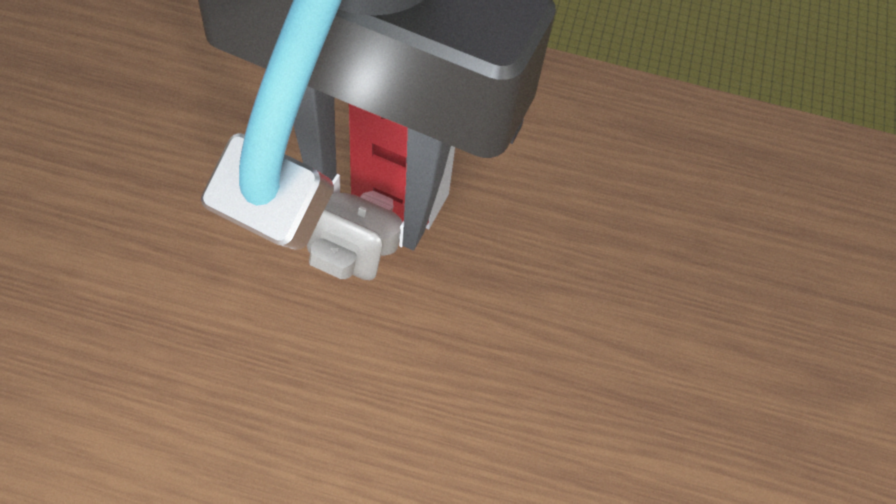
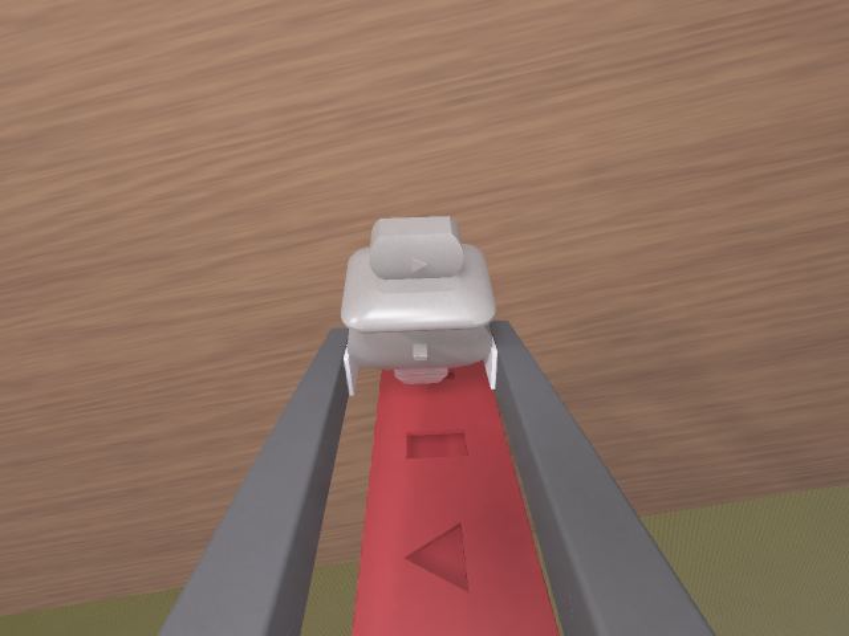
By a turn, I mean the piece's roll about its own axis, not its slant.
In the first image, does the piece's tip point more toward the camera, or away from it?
Away

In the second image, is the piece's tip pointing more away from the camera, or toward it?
Away
